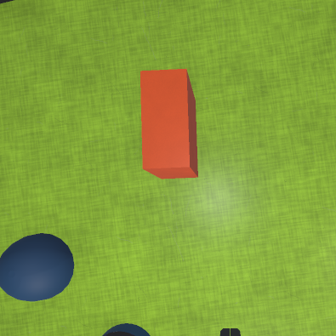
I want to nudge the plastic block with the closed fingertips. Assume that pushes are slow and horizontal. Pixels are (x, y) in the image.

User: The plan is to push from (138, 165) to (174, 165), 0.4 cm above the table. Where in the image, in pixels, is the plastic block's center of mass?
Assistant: (172, 130)

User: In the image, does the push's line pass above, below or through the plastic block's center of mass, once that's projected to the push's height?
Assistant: Below it

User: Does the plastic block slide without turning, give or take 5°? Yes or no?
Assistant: No
